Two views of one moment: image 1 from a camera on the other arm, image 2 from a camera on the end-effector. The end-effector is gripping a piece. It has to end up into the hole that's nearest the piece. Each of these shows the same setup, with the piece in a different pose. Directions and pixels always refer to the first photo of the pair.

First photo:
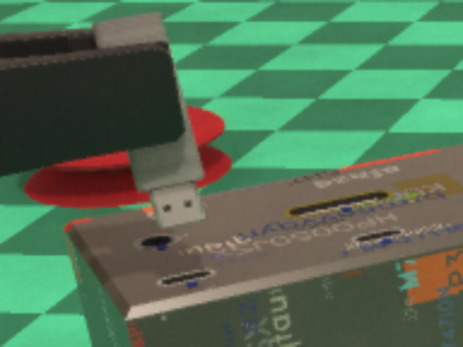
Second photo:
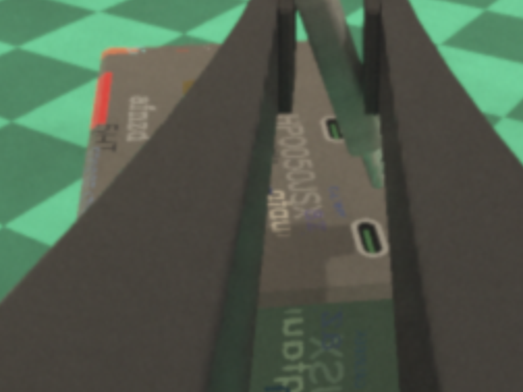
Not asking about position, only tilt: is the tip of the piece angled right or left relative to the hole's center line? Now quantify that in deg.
right, 4 degrees
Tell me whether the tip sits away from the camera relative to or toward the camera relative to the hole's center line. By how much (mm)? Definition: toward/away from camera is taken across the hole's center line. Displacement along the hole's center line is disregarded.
toward, 1 mm
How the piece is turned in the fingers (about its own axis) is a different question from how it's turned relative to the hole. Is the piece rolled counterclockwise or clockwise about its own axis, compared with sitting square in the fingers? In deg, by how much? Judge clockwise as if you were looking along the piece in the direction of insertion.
counterclockwise, 1 degree
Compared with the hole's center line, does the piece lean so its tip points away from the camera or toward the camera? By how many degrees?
toward, 18 degrees
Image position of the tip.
(182, 225)
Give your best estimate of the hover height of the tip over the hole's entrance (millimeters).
10 mm

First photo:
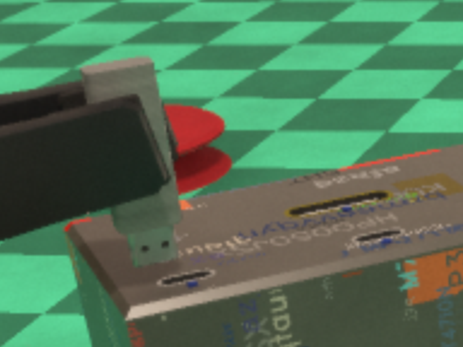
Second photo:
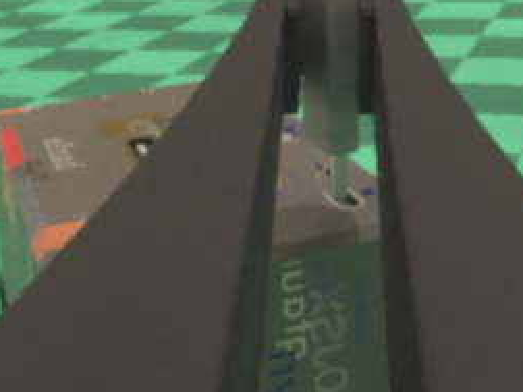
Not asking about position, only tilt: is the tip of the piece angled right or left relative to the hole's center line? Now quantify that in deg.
0 degrees
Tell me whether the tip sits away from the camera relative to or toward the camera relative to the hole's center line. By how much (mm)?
away, 3 mm
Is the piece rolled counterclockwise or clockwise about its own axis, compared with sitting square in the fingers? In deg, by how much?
counterclockwise, 24 degrees
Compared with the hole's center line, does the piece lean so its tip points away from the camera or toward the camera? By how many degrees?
away, 3 degrees
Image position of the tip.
(156, 261)
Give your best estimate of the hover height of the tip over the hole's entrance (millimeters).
3 mm
